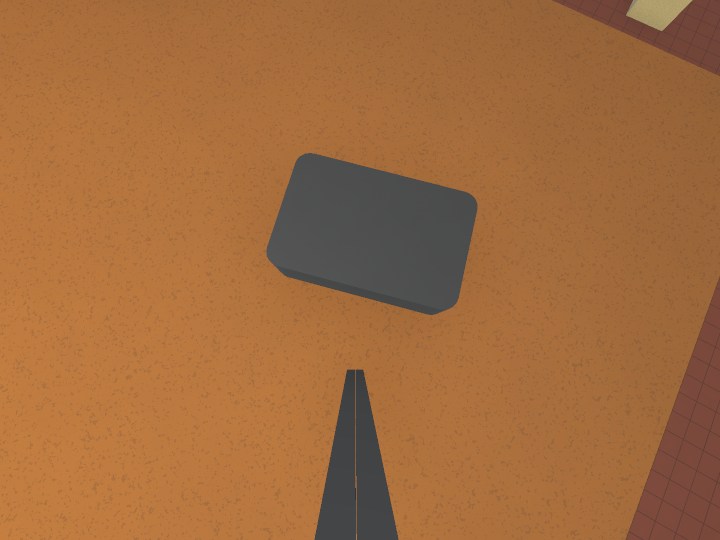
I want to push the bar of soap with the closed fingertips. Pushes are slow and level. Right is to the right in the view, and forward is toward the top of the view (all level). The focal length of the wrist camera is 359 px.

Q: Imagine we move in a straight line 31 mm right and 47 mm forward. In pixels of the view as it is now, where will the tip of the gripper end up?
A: (425, 270)

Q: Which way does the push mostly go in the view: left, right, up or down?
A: up

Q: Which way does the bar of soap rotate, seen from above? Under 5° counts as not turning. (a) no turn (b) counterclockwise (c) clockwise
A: b
